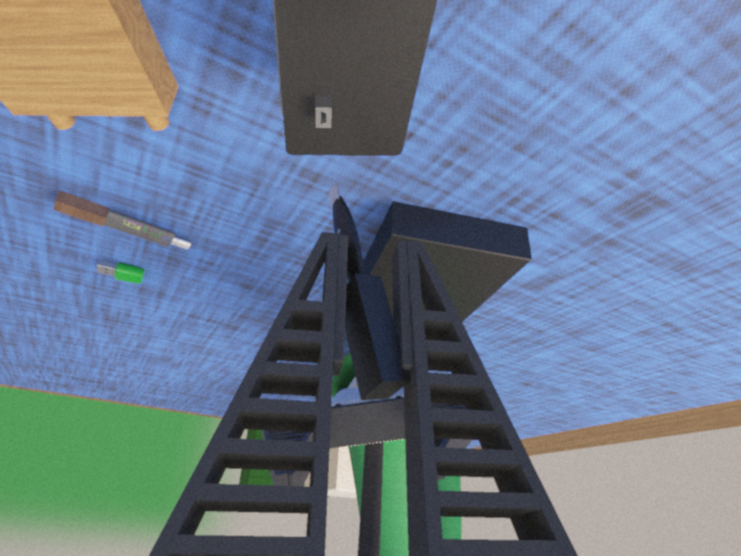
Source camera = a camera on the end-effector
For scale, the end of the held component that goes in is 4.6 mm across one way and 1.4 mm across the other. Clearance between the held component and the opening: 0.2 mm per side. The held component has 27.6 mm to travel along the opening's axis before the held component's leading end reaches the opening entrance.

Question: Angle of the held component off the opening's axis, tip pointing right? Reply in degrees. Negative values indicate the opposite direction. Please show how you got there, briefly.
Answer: Tip at (333, 188)
50 mm back along its center line: (374, 345)
If it were straight, that would be at (344, 356)
The difference has a component of 29.5 px right
At about 4.28 px/mm, that's 29.5 / 4.28 = 6.9 mm
Its tail end leans asin(6.9 / 50) = 8° that way, so its tip points left
Final answer: -8
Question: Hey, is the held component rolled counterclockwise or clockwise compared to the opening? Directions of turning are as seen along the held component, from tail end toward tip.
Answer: clockwise
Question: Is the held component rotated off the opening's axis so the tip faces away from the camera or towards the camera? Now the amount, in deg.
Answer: 5 deg away
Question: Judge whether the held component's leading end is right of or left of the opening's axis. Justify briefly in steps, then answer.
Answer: Tip at (333, 188), opening at (323, 118)
Gap along the axis ≈ 27.6 mm
Pushed straight in, it lands at (329, 119)
Its miss has a component of 5.4 px right
Scale that way ≈ 3.21 px/mm
Offset = 5.4 / 3.21 = 1.7 mm
Final answer: right
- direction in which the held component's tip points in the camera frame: [-0.23, -0.82, 0.52]
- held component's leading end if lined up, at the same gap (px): (327, 187)
